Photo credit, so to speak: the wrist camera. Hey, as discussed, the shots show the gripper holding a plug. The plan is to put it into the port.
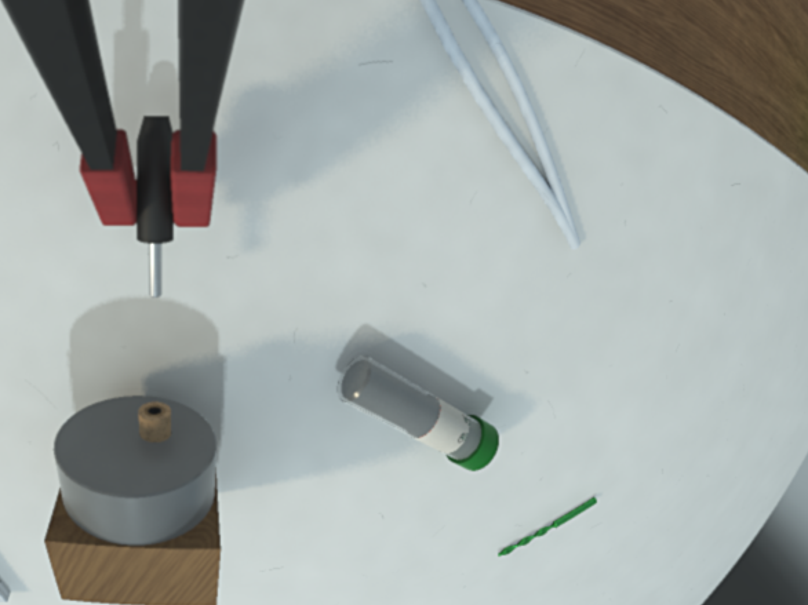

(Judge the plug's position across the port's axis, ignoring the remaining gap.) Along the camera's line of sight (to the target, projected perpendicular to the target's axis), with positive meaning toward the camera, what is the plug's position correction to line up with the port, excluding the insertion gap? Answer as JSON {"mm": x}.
{"mm": 7.7}
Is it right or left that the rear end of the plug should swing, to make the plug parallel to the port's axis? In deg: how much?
0 deg
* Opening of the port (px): (154, 410)
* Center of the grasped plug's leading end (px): (155, 296)
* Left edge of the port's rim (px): (147, 411)
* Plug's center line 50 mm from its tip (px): (156, 128)
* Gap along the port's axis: 0.0368 m
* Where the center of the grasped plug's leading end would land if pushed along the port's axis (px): (157, 397)
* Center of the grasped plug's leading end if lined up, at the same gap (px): (152, 306)
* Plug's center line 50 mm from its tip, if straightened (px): (155, 128)
